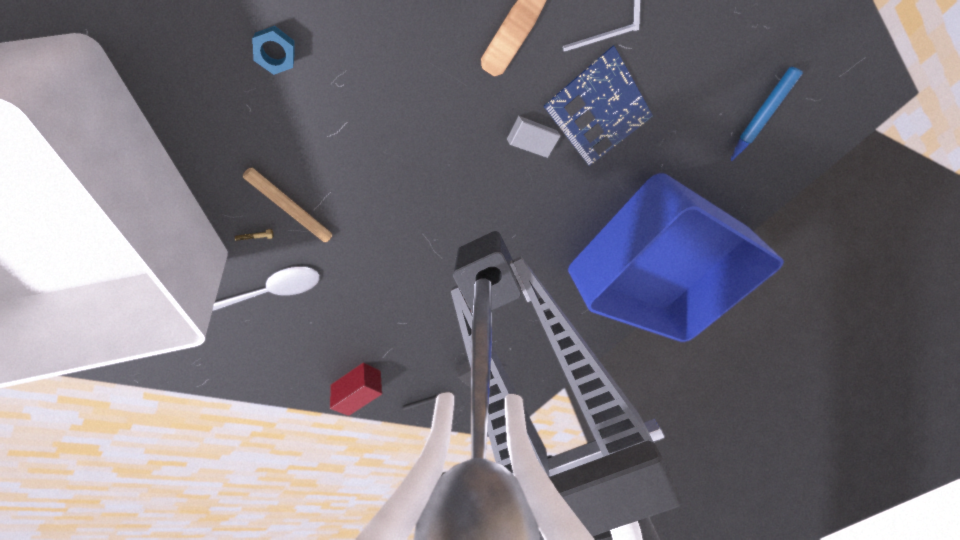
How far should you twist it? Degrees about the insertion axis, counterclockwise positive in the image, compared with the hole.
+25
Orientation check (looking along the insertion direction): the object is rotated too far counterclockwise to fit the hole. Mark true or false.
False
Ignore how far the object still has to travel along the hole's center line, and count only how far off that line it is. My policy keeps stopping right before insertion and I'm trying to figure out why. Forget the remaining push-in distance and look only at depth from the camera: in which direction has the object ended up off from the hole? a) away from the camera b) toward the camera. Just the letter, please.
a
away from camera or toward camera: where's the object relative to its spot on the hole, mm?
away from camera, 1 mm
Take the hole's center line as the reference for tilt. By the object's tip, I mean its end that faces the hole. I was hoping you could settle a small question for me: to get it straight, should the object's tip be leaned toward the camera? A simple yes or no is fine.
No
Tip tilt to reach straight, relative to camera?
2° away from the camera.
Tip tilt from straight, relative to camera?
2° toward the camera.
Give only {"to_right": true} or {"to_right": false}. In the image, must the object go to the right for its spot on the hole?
{"to_right": true}
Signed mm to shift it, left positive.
-3 mm
